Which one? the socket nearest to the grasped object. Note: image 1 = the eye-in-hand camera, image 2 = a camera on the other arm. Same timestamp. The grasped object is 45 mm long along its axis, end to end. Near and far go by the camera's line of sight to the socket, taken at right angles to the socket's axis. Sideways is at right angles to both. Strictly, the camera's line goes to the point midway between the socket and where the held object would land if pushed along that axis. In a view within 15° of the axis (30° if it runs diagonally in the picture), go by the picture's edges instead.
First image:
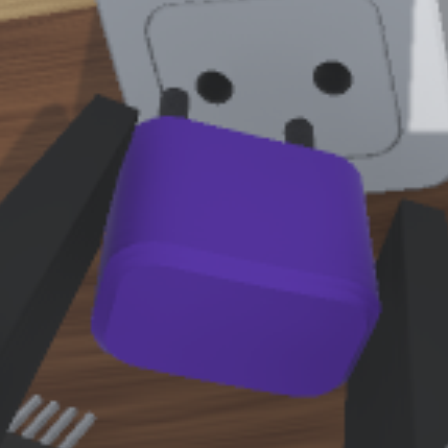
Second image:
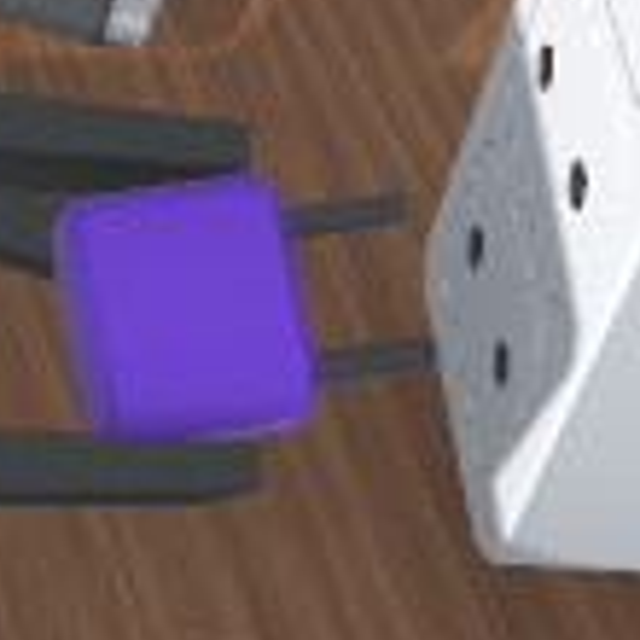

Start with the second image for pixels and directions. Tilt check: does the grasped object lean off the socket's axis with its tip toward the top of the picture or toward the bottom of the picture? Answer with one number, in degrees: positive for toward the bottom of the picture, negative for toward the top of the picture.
-12

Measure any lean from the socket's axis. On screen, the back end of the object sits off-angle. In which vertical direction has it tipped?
Down

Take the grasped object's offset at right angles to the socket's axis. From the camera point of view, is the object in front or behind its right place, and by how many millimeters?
Behind, 2 mm

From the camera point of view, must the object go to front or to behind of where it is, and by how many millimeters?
To front, 2 mm

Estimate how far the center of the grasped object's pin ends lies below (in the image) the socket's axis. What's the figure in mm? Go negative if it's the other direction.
-3

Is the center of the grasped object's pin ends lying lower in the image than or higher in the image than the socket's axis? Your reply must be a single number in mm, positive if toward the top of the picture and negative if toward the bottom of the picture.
+3

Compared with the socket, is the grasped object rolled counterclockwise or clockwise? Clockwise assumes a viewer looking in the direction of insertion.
clockwise

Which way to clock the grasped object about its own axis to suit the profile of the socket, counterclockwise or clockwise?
counterclockwise

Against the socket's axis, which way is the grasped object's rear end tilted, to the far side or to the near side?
near side

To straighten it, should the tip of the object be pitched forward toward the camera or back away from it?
The tip should be pitched forward toward the camera.
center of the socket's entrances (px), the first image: (272, 83)
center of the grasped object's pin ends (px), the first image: (237, 113)
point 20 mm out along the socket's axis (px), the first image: (246, 153)
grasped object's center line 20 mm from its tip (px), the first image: (235, 199)
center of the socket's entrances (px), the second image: (488, 304)
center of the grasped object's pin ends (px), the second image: (417, 277)
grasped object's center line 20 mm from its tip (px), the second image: (267, 300)
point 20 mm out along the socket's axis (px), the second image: (333, 295)
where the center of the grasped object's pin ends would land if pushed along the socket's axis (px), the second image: (482, 281)
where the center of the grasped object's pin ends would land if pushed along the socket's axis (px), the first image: (248, 85)

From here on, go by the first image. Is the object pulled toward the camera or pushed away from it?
pushed

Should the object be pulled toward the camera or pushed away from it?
pulled
